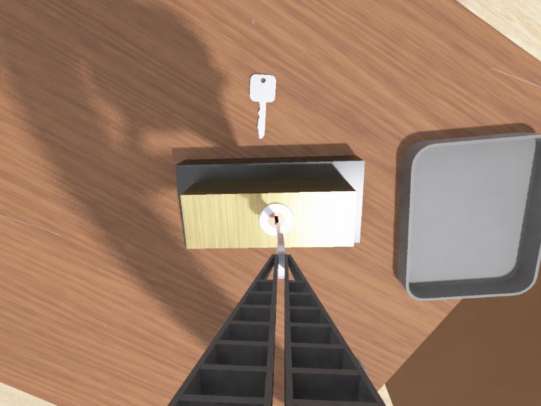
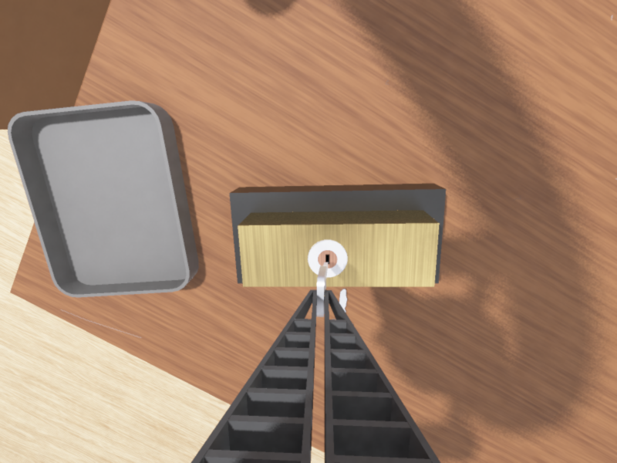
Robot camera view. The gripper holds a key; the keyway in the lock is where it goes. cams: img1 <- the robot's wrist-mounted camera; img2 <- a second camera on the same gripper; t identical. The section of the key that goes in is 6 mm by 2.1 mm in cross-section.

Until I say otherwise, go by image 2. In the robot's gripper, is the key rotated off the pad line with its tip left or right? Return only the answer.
Right

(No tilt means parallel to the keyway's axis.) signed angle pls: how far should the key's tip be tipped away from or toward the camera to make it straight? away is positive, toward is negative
-2°

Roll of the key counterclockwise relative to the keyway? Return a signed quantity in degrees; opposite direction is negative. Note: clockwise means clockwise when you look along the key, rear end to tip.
-2

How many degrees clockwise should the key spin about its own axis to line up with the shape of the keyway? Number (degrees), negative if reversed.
-2

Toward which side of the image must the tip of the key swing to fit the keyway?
Left

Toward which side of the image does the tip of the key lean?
Right
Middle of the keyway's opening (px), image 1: [276, 220]
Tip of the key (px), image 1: [277, 225]
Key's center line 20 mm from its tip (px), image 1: [279, 239]
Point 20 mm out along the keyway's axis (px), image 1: [276, 231]
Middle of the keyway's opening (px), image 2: [327, 259]
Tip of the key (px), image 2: [326, 263]
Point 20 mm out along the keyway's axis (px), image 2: [327, 272]
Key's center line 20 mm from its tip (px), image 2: [324, 276]
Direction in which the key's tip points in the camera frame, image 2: [0.10, -0.23, 0.97]
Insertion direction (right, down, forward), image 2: [0.06, -0.27, 0.96]
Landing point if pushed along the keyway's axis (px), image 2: [326, 258]
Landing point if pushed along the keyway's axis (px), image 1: [277, 220]

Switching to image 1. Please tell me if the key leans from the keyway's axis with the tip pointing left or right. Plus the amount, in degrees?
Left, 2°
